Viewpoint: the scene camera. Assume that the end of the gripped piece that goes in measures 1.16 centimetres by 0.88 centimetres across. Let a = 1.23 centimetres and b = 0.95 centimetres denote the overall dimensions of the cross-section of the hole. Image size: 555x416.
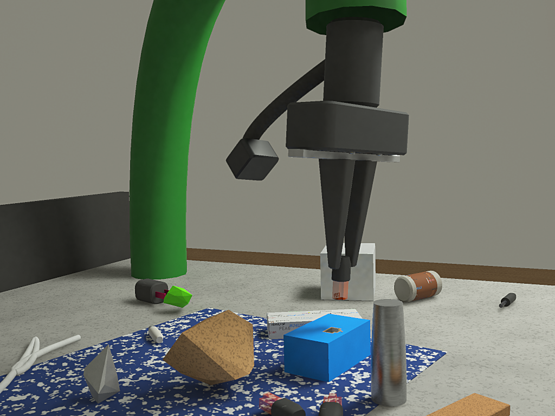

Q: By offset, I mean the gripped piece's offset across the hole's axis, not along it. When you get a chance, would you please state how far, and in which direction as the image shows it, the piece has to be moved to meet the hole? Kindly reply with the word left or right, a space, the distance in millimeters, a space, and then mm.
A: left 6.7 mm

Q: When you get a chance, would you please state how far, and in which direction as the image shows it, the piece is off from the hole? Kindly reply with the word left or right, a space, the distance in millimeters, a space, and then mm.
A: right 6.7 mm

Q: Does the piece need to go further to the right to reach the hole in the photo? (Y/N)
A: N

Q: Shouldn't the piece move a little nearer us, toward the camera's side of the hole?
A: Yes

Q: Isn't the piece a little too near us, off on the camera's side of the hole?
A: No

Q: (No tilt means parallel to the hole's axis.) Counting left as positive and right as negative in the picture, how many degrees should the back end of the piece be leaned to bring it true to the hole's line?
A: 4°
